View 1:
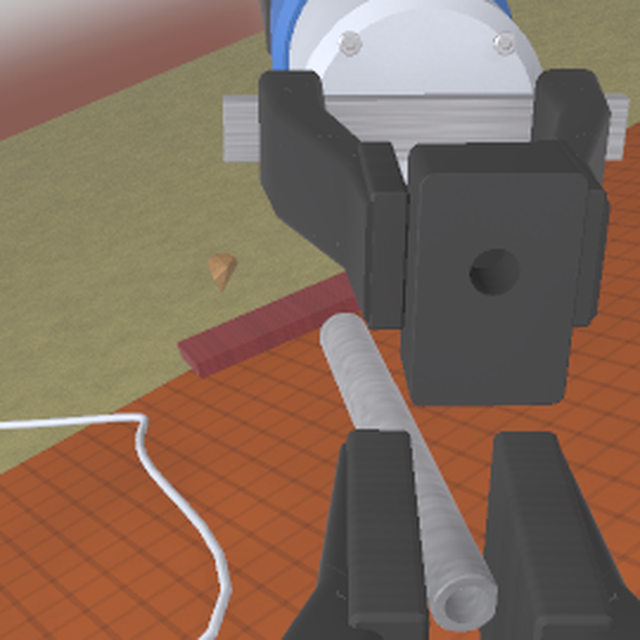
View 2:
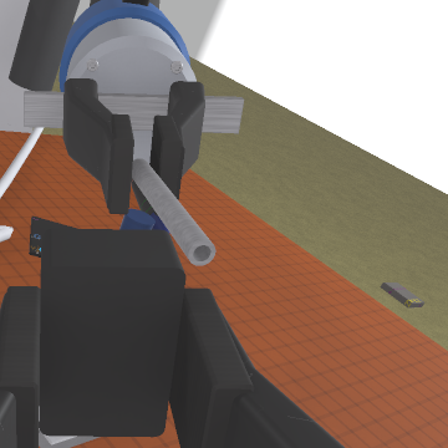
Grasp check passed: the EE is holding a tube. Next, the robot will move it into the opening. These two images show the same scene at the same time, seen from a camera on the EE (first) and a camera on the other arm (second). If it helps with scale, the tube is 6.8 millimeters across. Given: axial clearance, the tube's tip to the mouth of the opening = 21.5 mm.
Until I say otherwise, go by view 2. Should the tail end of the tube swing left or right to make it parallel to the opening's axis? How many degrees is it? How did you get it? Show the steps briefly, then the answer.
Tip at (201, 253)
50 mm back along its center line: (147, 179)
If it were straight, that would be at (168, 180)
The difference has a component of 20.2 px left
At about 3.32 px/mm, that's 20.2 / 3.32 = 6.1 mm
Its tail end leans asin(6.1 / 50) = 7° that way, so its tip points right
Final answer: right, 7 degrees
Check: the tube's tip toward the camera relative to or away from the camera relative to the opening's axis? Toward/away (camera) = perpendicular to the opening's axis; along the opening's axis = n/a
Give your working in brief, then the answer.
View 2: tip at (201, 253), opening at (104, 297)
View 1: tip at (343, 335), opening at (494, 272)
Let g be the gap along the axis, d the offset away from view 2's camera, and s the offset to the right in view 2
s ≈ 23.2 mm
In view 2 it looks 7.2 mm out along the axis: 0.52 g - 0.84 d + 0.15 s = 7.2
In view 1 it looks -0.9 mm out along the axis: 0.42 g + 0.62 d - 0.66 s = -0.9
Solving: g = 21.3 mm, d = 8.8 mm
Final answer: away
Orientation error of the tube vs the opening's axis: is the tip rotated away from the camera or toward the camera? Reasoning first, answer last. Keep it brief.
Tip at (201, 253)
50 mm back along its center line: (147, 179)
If it were straight, that would be at (168, 180)
The difference has a component of 7.1 px toward the camera
At about 3.03 px/mm, that's 7.1 / 3.03 = 2.3 mm
Its tail end leans asin(2.3 / 50) = 3° that way, so its tip points away from the camera
Final answer: away
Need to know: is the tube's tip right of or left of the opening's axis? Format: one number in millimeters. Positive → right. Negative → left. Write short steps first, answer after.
Tip at (201, 253), opening at (104, 297)
Gap along the axis ≈ 21.5 mm
Pushed straight in, it lands at (223, 299)
Its miss has a component of 112.7 px right
Scale that way ≈ 4.85 px/mm
Offset = 112.7 / 4.85 = 23.2 mm
Final answer: 23.2
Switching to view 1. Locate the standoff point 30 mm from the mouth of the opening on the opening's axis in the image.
(534, 358)
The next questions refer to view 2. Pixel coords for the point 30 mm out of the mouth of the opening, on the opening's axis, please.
(95, 236)
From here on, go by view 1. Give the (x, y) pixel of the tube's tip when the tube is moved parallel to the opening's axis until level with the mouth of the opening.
(334, 275)
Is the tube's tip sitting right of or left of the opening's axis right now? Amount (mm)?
left, 23.7 mm
